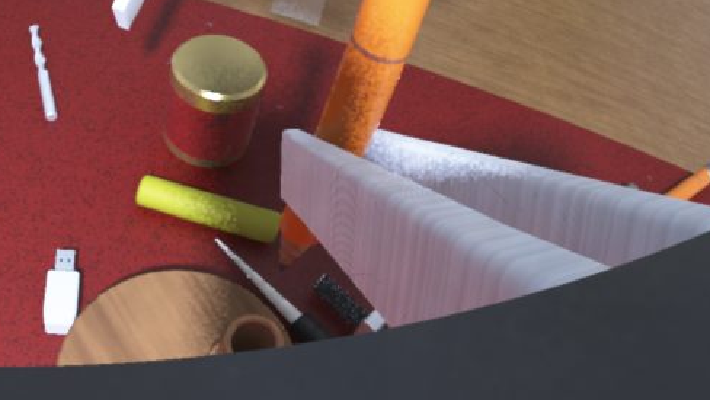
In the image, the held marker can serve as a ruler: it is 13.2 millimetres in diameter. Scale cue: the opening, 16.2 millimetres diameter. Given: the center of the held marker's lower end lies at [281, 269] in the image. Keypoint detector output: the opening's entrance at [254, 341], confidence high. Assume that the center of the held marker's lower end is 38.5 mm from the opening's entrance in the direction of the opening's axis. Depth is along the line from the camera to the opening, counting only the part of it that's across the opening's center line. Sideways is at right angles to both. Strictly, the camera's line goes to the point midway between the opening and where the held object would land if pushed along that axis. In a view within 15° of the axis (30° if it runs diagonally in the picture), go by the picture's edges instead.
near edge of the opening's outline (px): [243, 360]
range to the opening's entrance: 21.9 cm
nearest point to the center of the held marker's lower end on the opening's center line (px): [283, 291]
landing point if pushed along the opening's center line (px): [253, 321]

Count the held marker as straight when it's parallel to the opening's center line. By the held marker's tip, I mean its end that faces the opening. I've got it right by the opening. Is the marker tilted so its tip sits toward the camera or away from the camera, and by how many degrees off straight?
Tip toward the camera, 4°

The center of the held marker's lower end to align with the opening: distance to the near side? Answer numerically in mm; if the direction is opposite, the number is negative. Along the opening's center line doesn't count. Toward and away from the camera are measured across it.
6.6

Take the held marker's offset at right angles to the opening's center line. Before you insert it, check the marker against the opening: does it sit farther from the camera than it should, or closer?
Farther
